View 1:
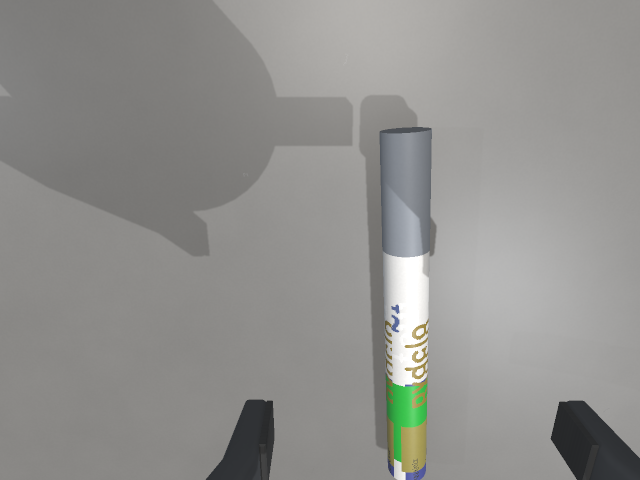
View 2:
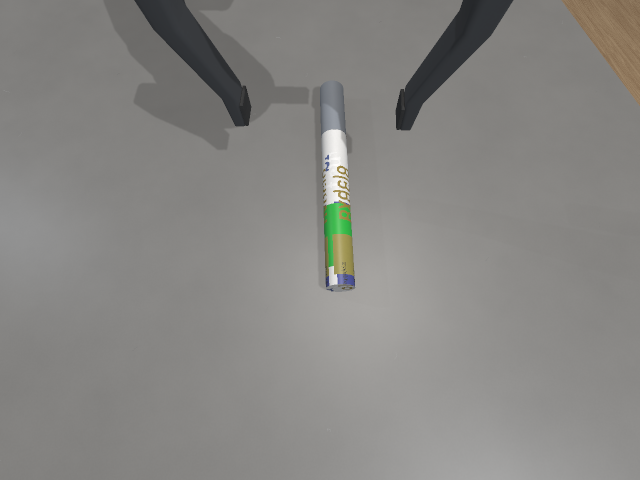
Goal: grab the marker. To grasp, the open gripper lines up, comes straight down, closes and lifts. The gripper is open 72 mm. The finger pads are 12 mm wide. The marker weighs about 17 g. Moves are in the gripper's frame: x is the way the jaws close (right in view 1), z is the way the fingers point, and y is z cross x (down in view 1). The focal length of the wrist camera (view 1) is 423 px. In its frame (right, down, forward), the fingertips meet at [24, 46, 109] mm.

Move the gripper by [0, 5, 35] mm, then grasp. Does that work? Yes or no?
No

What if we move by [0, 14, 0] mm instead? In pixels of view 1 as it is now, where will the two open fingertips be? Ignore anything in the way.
[276, 461] and [544, 462]
